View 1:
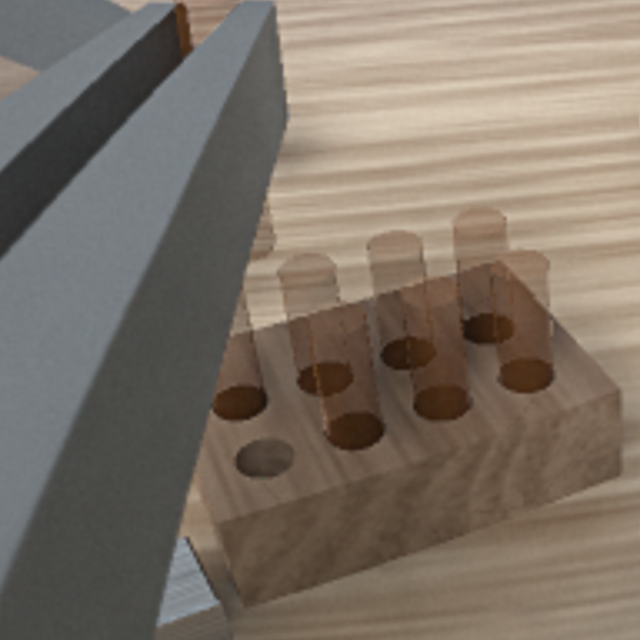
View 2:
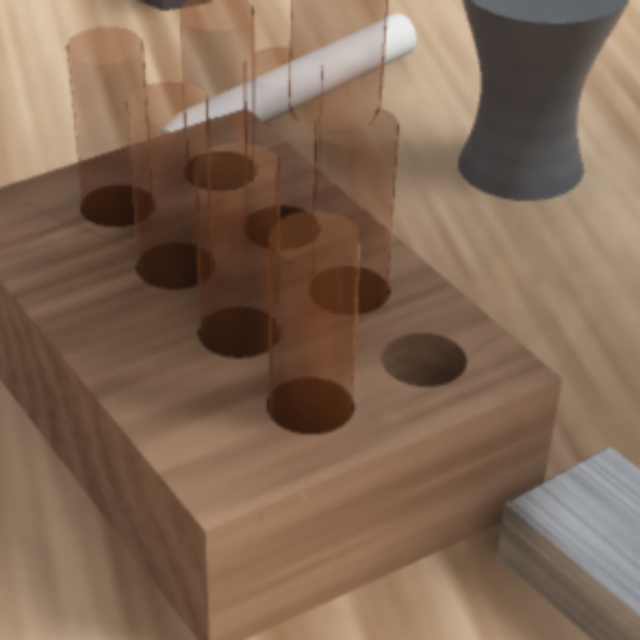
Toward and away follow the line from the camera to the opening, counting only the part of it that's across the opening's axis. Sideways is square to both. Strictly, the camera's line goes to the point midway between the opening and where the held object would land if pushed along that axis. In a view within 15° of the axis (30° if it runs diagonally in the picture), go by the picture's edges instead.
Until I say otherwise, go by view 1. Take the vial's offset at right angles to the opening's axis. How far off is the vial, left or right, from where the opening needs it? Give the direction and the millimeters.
4.0 mm right
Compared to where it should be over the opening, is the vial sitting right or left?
right
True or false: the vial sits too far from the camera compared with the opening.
True
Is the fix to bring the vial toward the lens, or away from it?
Toward the lens, 10.5 mm.
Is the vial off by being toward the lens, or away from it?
Away from the lens, 10.5 mm.
